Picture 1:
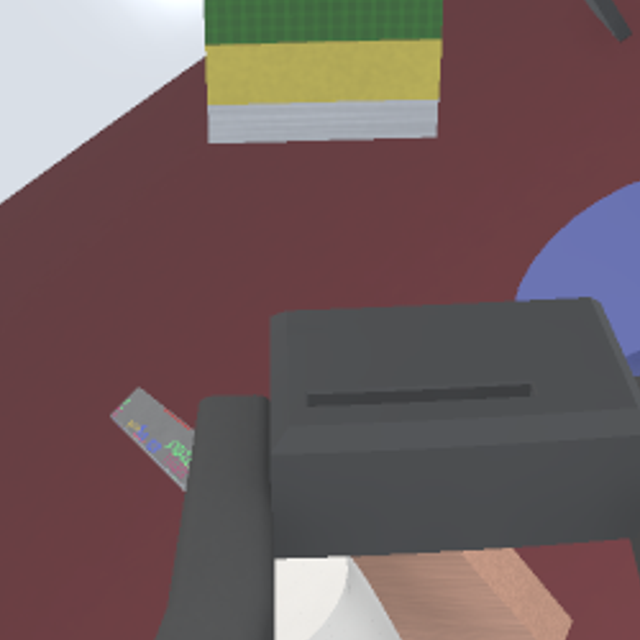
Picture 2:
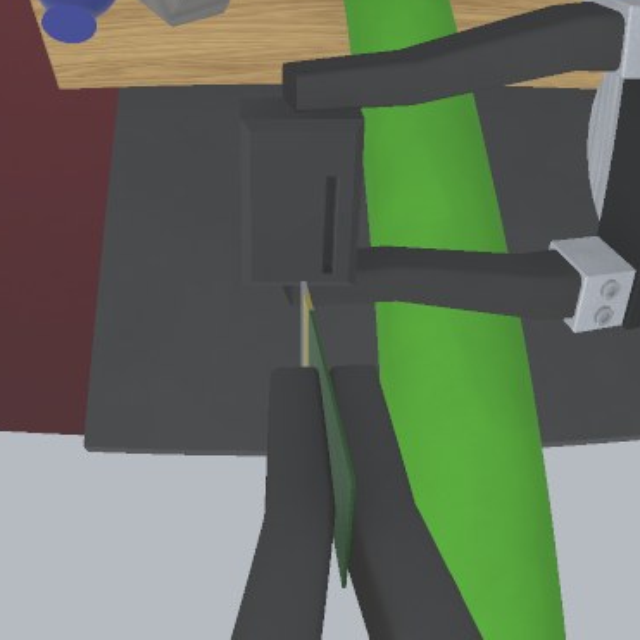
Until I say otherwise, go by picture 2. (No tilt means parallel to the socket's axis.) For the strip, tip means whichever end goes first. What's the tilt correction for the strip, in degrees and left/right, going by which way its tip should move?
4° right

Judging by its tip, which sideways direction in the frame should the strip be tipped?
Right

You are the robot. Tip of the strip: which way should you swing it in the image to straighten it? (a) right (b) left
a

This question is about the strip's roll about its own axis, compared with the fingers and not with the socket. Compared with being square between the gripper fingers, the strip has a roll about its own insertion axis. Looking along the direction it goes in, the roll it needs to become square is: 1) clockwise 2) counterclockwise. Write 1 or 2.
1

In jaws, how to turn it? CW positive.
+2°

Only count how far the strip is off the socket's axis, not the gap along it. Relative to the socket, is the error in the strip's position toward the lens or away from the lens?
Away from the lens

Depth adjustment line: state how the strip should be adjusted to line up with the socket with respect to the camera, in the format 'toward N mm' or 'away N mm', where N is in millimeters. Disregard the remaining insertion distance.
toward 8.0 mm

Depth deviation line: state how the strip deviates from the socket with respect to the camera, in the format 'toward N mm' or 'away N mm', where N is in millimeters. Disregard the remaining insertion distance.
away 8.0 mm

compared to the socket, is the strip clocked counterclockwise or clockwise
counterclockwise

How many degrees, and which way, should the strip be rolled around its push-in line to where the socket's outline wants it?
2° clockwise.

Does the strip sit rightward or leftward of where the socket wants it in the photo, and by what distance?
Leftward, 8.1 mm

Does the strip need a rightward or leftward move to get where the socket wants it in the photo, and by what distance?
Rightward, 8.1 mm

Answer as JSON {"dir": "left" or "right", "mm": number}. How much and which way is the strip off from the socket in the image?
{"dir": "left", "mm": 8.1}
